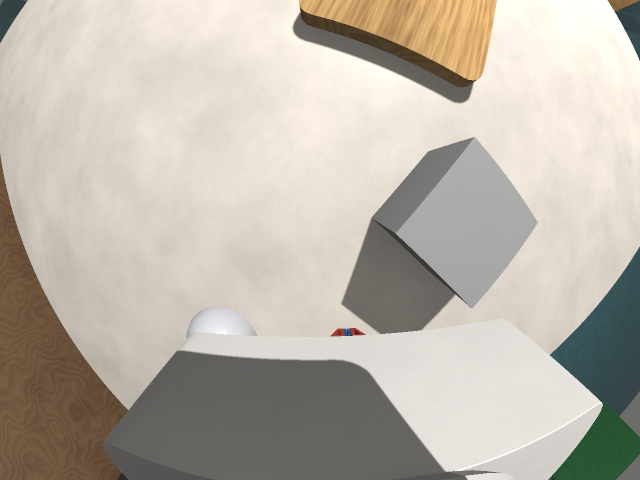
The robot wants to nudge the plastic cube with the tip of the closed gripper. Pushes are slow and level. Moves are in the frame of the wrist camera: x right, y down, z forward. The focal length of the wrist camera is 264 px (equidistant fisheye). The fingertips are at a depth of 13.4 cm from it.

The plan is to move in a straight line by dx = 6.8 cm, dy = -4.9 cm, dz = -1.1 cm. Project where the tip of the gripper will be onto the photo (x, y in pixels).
(475, 241)

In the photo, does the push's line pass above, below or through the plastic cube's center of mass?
Below it

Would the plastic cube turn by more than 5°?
Yes
